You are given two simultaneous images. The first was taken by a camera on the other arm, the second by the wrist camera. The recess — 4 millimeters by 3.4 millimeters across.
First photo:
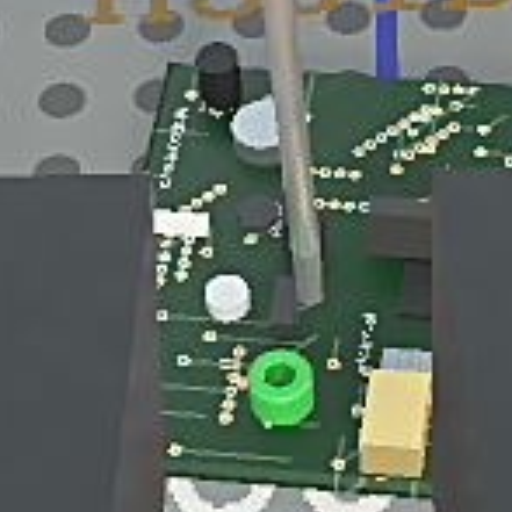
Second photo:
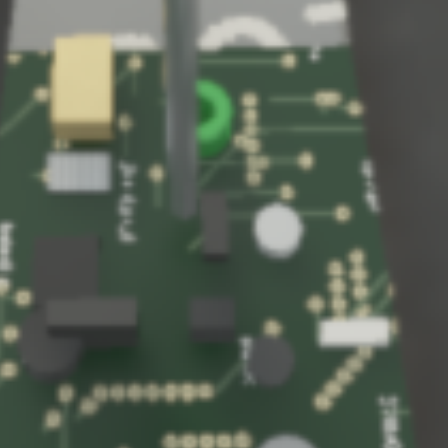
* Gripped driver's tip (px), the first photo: (311, 295)
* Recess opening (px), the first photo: (279, 374)
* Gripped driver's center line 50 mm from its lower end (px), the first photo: (279, 16)
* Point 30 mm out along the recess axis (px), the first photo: (259, 209)
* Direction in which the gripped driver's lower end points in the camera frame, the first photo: [0.07, 0.59, 0.80]
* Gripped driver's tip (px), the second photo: (184, 206)
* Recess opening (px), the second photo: (200, 110)
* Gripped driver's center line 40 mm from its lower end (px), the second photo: (180, 34)
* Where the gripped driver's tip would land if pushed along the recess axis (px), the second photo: (184, 207)
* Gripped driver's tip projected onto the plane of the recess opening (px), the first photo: (311, 296)

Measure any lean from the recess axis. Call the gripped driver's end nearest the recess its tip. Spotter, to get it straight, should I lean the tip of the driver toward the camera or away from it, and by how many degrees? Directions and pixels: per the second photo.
Away from the camera, 3°

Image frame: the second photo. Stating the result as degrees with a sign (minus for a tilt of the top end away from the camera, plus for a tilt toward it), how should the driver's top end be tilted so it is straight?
+3°

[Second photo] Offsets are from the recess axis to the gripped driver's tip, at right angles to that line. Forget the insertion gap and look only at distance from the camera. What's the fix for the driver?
Move it away from the camera.

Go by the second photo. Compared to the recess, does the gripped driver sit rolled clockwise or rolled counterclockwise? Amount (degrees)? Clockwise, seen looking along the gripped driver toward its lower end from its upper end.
Unclear from this view: somewhere between 13° clockwise and 22° counterclockwise. I'd look again from closer, or from another side.
